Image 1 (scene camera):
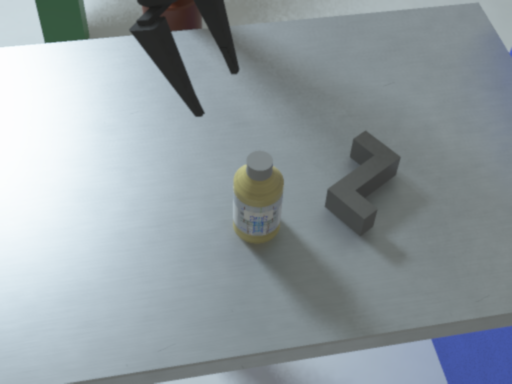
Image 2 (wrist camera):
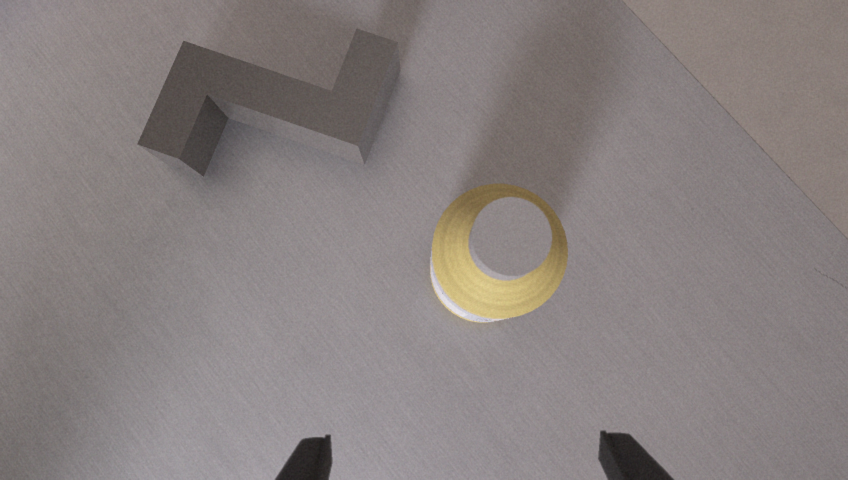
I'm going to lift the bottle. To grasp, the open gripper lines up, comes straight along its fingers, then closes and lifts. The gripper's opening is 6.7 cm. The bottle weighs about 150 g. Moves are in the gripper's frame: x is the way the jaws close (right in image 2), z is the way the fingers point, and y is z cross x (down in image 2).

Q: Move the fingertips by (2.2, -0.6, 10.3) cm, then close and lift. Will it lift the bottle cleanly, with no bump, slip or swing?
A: Yes

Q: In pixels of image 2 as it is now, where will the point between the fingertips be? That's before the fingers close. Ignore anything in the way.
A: (499, 281)

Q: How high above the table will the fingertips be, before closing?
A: 7.0 cm

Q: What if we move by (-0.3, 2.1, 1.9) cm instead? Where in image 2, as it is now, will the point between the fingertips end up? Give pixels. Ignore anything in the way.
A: (451, 471)

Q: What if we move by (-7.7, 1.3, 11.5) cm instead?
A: (271, 317)
